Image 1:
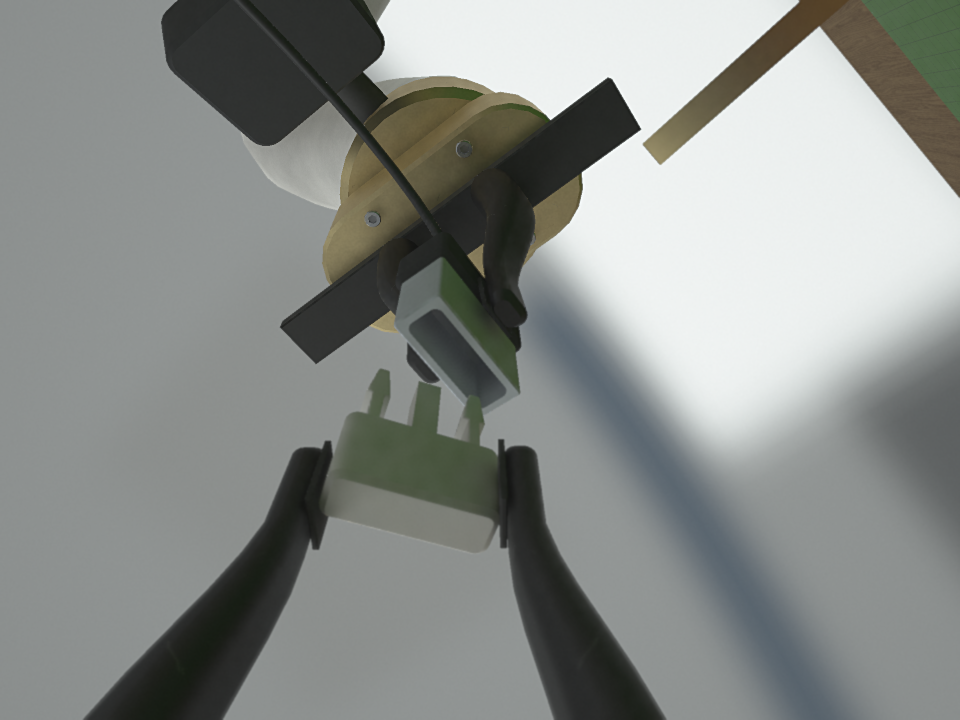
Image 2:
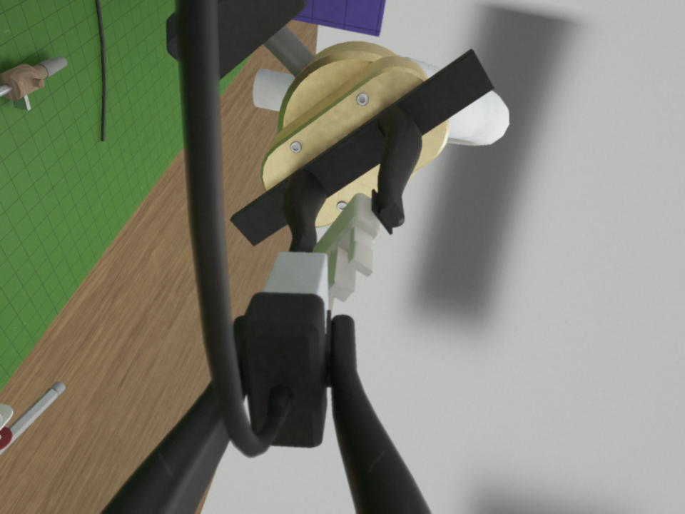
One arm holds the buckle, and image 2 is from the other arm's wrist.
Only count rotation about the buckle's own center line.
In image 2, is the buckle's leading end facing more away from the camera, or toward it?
Toward

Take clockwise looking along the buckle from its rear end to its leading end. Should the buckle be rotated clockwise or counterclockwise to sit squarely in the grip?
Counterclockwise

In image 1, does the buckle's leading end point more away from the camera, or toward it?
Away
